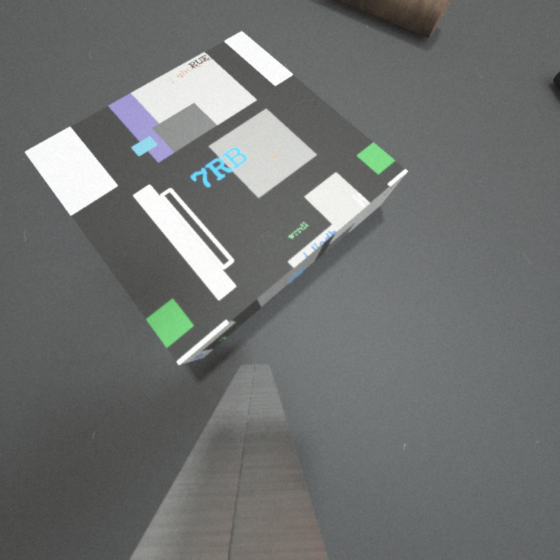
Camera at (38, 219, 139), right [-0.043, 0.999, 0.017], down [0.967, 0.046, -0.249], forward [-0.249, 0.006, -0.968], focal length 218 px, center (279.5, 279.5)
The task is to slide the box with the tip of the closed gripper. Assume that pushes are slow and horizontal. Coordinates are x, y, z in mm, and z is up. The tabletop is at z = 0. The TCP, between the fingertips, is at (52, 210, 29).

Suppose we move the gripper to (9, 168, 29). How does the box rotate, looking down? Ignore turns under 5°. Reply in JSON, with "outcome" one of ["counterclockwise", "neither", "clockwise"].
{"outcome": "clockwise"}

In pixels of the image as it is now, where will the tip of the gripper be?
(180, 274)

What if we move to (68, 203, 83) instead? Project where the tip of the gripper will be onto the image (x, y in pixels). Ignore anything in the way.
(193, 478)

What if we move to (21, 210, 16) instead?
(261, 305)

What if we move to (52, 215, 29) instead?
(264, 367)

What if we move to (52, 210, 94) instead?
(222, 415)

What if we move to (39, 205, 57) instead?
(235, 336)
